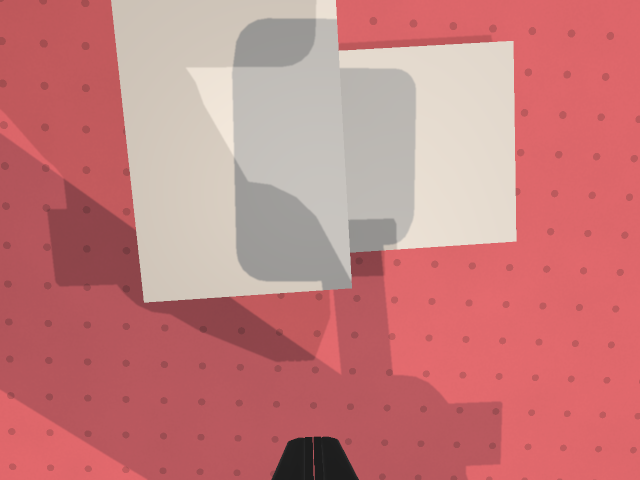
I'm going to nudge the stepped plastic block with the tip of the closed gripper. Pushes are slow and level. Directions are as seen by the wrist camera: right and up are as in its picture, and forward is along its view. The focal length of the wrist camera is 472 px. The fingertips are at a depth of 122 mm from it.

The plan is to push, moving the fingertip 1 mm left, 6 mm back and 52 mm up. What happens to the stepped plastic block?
It slides along with almost no turn.

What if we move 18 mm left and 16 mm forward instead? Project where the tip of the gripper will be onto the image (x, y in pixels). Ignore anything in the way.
[253, 419]

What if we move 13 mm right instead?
[365, 441]
